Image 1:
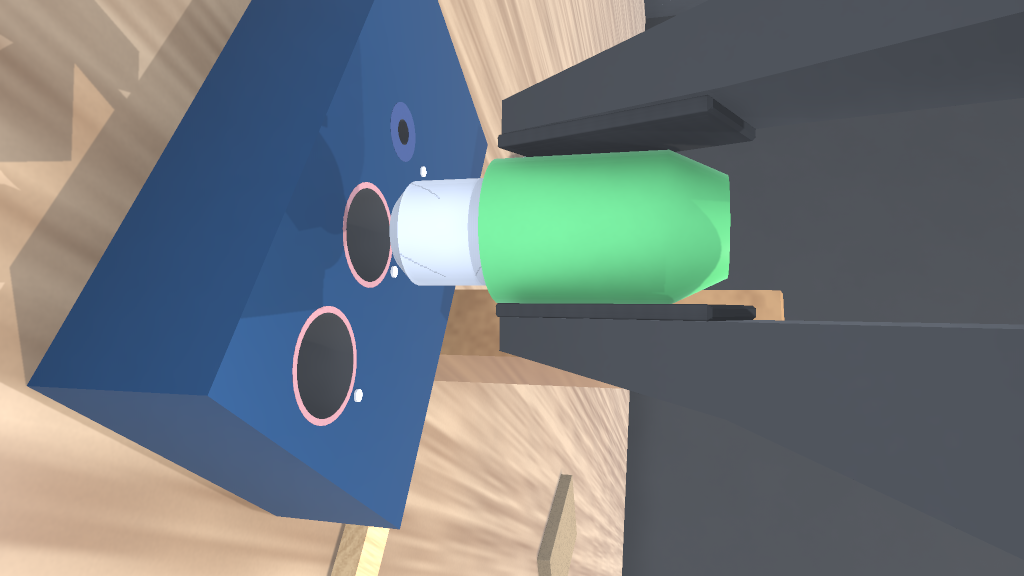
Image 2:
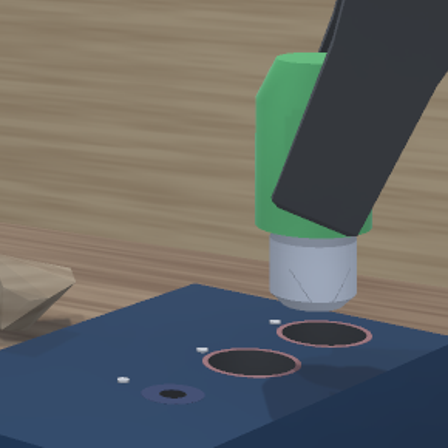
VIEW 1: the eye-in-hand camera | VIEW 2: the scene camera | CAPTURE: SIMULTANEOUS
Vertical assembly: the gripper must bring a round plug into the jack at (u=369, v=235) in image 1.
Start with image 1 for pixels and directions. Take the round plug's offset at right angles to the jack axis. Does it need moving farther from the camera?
Yes.

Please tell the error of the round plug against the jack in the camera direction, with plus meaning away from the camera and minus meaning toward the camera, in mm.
-10.2 mm

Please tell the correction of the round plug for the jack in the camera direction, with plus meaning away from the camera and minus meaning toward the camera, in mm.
+10.2 mm
